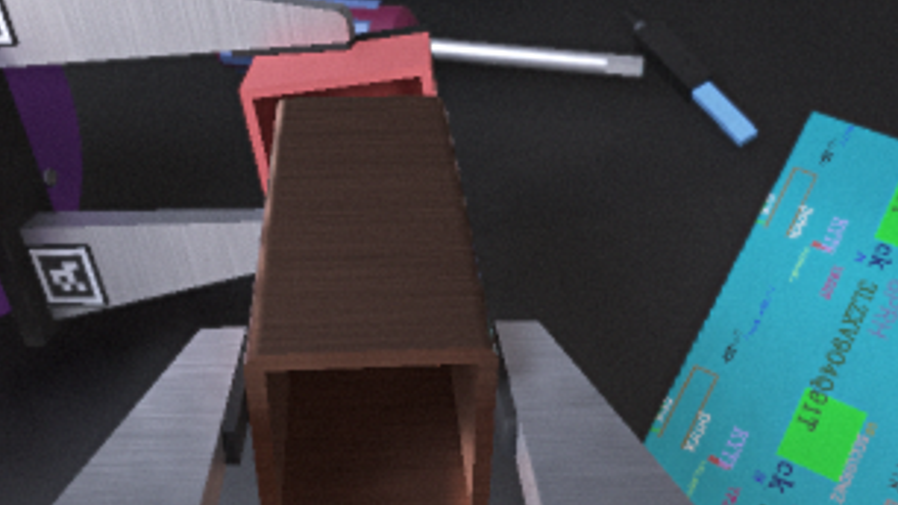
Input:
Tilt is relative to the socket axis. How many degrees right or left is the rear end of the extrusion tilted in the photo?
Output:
4° right.

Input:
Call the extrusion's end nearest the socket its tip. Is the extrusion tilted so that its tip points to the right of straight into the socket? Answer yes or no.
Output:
no

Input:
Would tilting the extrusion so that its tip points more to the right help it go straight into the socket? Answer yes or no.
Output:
yes

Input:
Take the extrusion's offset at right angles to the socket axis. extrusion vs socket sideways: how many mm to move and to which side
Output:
2.4 mm, left

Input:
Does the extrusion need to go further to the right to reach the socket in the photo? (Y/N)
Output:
N

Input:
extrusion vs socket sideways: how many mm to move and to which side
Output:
2.4 mm, left

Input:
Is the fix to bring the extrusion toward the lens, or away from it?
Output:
Away from the lens, 2.0 mm.

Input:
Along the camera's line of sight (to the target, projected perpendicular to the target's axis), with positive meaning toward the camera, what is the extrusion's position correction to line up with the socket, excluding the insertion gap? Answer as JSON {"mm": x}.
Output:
{"mm": -2.0}

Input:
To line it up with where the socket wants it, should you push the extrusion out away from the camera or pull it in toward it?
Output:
Push out

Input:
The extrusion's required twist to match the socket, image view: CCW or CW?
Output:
CCW

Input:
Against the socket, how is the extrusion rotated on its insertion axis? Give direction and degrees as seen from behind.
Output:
Clockwise 8°

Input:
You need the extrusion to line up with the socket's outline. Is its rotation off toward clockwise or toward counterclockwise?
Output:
It's off toward clockwise.

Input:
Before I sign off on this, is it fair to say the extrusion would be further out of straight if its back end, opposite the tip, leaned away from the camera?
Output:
Yes

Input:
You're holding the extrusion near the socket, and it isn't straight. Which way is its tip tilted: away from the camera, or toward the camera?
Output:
toward
